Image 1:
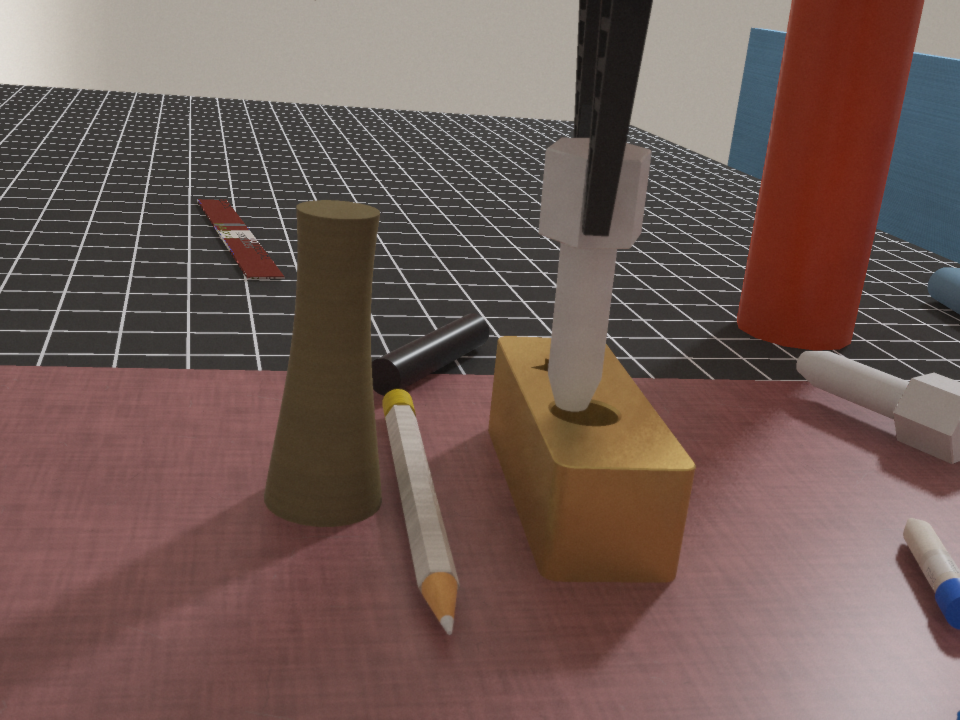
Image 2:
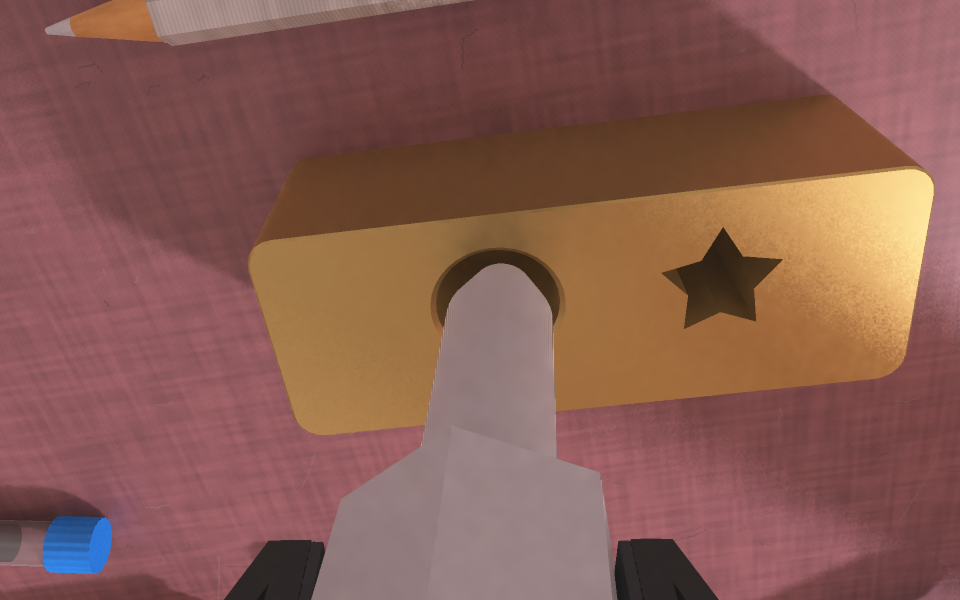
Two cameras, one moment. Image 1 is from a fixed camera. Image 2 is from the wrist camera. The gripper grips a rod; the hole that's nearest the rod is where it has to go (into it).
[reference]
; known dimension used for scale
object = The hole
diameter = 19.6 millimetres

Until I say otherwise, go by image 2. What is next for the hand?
Tilt the rod's tail end 4° right and 2° farther from the camera, pivoting on its tip. Shift the rod 4.0 mm farther from the camera. Then push it straight in.
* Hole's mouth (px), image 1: [584, 411]
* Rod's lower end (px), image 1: [571, 404]
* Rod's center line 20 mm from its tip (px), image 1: [578, 340]
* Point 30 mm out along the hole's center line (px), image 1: [598, 312]
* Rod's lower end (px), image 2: [501, 290]
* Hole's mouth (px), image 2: [498, 307]
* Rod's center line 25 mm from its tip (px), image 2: [494, 386]
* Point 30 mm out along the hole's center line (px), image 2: [504, 433]
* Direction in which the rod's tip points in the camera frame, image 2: [0.06, -0.49, 0.87]
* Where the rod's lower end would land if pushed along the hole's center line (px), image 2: [501, 285]
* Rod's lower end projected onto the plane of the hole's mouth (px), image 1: [570, 409]
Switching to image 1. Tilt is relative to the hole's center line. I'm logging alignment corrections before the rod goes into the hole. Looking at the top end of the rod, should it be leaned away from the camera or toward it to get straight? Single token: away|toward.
away
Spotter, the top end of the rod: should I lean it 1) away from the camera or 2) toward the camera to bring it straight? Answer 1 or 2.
1
